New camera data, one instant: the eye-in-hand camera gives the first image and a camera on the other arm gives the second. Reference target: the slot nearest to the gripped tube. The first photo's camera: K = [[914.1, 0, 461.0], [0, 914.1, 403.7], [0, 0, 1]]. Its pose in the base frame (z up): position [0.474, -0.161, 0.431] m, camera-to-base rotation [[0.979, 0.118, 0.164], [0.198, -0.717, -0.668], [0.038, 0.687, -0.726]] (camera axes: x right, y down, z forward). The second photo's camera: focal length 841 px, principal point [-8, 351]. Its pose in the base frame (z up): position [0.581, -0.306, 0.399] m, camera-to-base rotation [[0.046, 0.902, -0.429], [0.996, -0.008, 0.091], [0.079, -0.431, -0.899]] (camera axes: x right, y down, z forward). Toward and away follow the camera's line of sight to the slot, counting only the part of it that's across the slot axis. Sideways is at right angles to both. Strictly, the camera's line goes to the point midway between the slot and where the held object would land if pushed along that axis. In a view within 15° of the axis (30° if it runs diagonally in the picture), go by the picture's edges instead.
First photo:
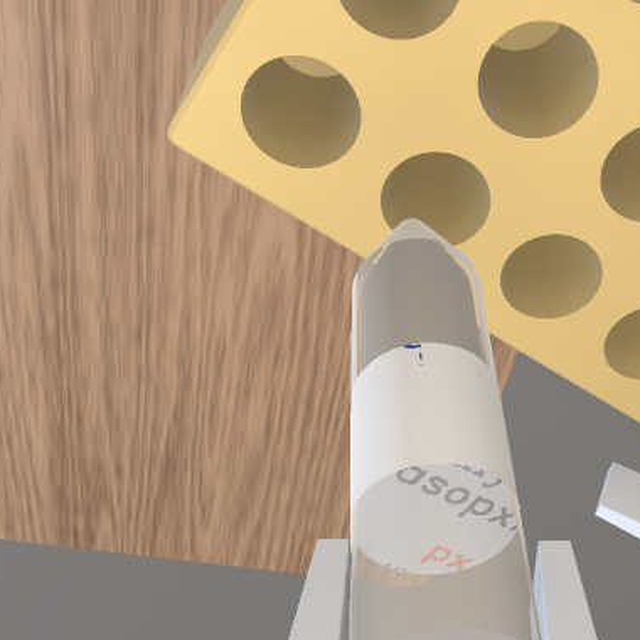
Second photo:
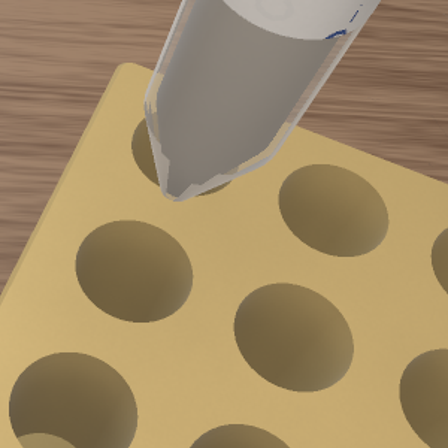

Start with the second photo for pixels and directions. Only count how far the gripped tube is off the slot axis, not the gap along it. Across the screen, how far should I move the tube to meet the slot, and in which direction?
1 mm to the left

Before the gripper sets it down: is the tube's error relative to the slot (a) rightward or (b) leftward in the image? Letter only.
a

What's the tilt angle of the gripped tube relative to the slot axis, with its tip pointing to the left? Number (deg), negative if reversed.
2.2

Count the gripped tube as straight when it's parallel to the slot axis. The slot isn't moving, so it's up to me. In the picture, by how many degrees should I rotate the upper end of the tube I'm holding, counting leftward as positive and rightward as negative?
2.2°

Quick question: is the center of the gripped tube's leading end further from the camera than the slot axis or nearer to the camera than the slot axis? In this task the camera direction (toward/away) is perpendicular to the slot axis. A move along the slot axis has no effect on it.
Further

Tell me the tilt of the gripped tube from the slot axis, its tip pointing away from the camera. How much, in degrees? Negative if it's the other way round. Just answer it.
1.6

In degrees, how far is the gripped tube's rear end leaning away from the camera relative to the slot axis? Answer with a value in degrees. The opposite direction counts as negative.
-1.6
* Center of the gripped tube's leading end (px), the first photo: [411, 231]
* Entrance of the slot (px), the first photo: [435, 202]
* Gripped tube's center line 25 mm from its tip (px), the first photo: [417, 307]
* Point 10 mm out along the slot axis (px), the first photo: [436, 227]
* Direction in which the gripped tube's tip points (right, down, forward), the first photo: [-0.08, -0.68, 0.73]
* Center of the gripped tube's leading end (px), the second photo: [175, 188]
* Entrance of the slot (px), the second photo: [134, 269]
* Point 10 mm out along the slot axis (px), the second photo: [146, 242]
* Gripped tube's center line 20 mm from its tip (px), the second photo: [213, 117]
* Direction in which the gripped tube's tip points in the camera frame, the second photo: [-0.10, 0.39, 0.91]
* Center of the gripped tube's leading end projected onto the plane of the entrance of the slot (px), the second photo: [150, 244]
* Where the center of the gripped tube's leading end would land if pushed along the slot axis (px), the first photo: [411, 181]
